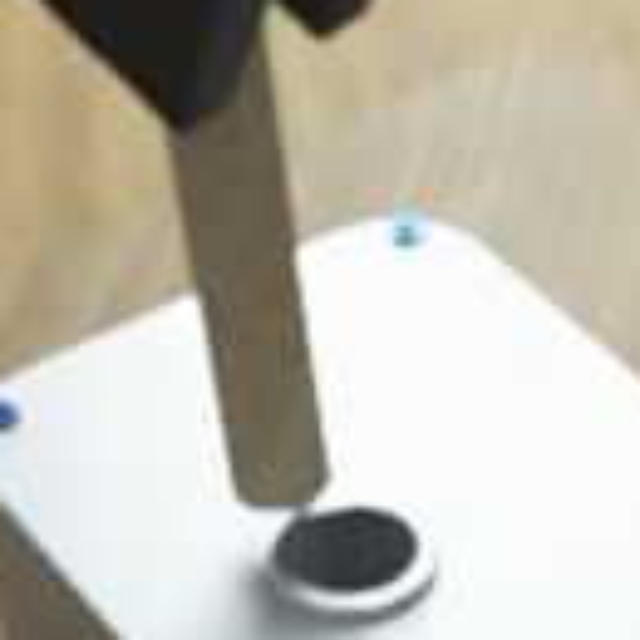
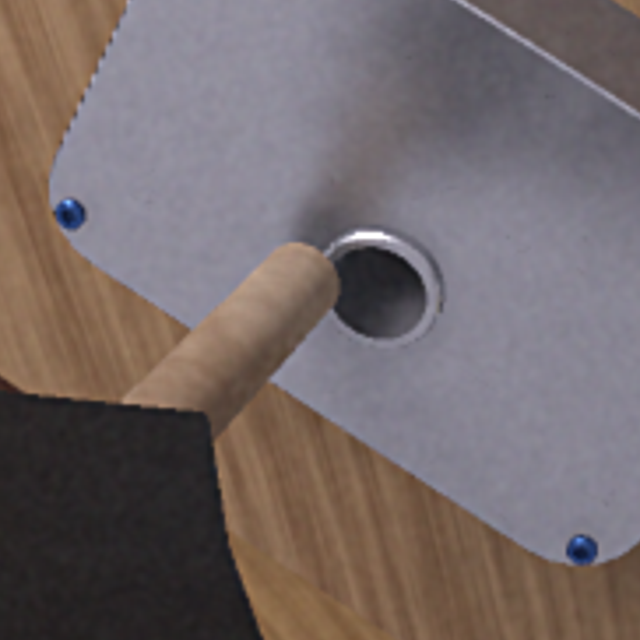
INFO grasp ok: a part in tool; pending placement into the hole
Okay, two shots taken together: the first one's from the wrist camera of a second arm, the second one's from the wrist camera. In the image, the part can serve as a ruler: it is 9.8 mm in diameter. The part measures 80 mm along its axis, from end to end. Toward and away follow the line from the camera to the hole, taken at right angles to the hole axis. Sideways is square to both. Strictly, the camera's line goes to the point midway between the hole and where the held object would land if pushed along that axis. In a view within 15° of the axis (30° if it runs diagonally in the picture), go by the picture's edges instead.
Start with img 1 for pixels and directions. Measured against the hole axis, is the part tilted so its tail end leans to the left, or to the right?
Left
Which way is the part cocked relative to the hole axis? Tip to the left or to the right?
Right
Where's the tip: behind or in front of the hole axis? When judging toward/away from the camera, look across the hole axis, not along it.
Behind
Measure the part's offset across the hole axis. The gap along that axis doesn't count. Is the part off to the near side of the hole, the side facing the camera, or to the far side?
far
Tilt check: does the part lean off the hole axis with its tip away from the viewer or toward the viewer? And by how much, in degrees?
4.0° toward
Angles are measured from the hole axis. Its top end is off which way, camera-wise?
Away from the camera.
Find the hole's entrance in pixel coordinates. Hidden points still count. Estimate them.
(353, 549)
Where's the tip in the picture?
(281, 482)
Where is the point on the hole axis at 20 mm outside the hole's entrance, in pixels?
(338, 381)
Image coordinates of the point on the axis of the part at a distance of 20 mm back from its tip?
(251, 304)
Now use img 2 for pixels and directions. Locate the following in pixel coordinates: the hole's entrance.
(376, 293)
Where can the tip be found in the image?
(301, 280)
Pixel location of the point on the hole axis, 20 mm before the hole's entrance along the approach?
(327, 377)
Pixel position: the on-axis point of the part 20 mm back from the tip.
(231, 355)
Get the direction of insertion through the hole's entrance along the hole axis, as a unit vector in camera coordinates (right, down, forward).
[0.46, -0.40, 0.79]
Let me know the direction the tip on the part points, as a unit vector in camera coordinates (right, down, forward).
[0.53, -0.36, 0.77]
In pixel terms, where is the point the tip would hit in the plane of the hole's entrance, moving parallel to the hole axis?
(309, 268)
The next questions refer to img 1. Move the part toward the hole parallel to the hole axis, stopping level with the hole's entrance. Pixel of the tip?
(284, 508)
